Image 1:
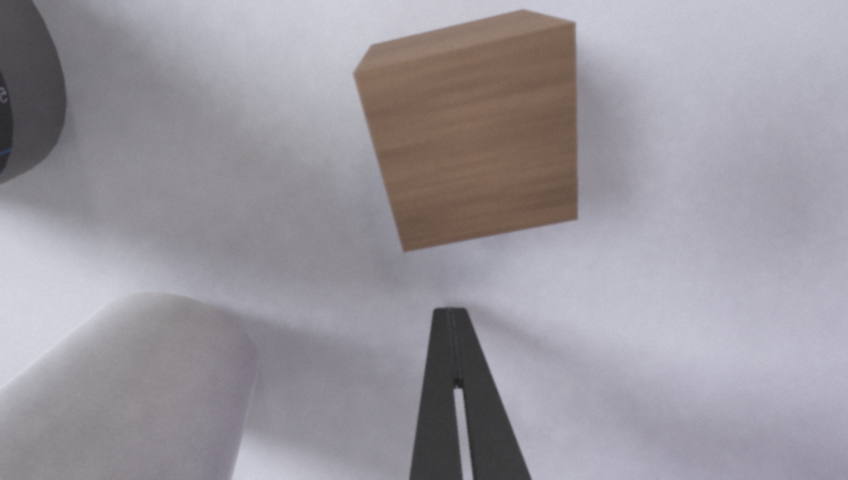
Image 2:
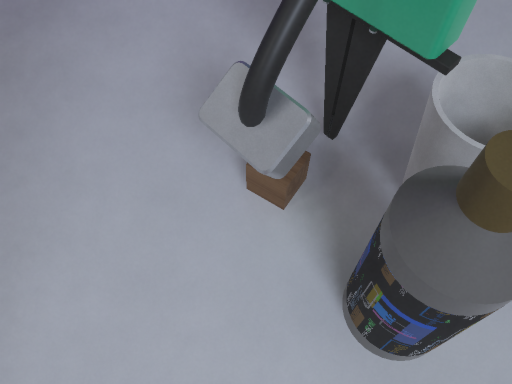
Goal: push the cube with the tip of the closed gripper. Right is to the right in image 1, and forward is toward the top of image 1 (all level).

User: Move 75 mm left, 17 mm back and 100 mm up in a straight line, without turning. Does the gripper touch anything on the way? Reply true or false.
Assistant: true
